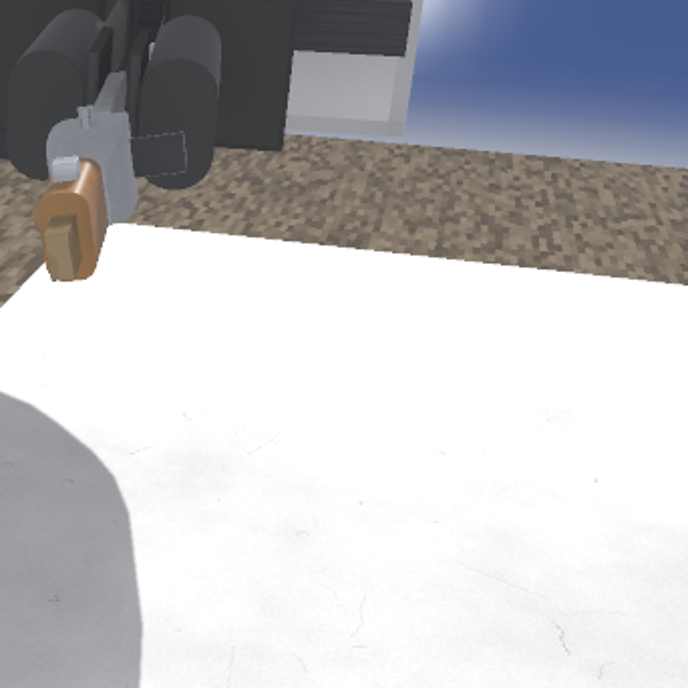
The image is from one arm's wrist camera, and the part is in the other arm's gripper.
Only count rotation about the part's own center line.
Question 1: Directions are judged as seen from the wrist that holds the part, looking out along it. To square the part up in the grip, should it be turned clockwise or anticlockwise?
anticlockwise
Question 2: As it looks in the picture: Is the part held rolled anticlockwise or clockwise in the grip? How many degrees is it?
11° anticlockwise
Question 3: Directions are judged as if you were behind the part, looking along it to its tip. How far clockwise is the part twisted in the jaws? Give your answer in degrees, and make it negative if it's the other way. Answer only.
+11
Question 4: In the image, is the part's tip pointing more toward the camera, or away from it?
toward
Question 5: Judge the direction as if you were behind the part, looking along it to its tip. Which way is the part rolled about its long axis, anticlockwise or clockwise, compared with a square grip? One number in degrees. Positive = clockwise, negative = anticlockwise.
+11
